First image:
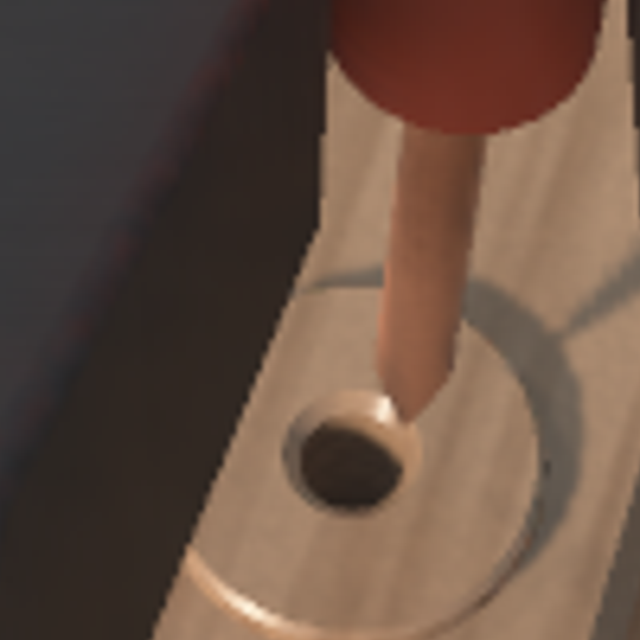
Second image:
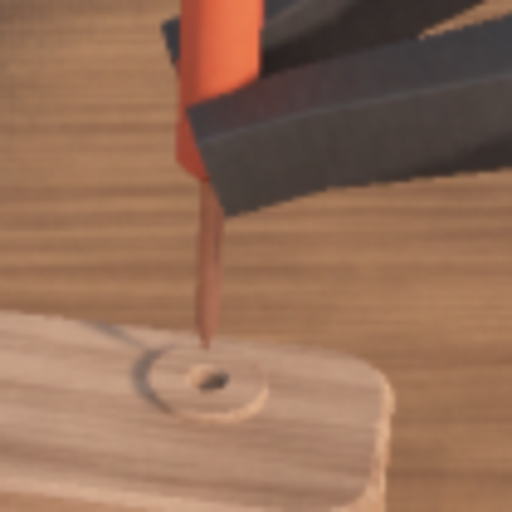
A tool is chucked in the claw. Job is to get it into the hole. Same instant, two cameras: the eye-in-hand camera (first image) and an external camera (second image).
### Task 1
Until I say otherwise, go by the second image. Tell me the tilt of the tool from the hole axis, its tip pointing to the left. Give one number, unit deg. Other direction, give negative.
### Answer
-1

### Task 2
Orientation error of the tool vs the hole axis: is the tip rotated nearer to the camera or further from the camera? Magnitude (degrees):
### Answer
3° nearer

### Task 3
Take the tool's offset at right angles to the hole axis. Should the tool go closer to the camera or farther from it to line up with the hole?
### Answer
Closer
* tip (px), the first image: [405, 421]
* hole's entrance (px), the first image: [352, 453]
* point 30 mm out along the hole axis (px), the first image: [353, 102]
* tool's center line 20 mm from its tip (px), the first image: [437, 191]
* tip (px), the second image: [205, 350]
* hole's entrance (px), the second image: [207, 378]
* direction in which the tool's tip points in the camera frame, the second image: [-0.01, 0.84, 0.54]
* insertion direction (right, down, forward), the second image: [-0.02, 0.81, 0.58]
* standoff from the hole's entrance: 3.2 mm
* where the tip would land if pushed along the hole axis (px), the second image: [204, 368]
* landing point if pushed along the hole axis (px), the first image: [404, 454]

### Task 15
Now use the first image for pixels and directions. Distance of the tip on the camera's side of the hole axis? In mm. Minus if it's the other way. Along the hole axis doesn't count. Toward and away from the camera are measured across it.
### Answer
0.0
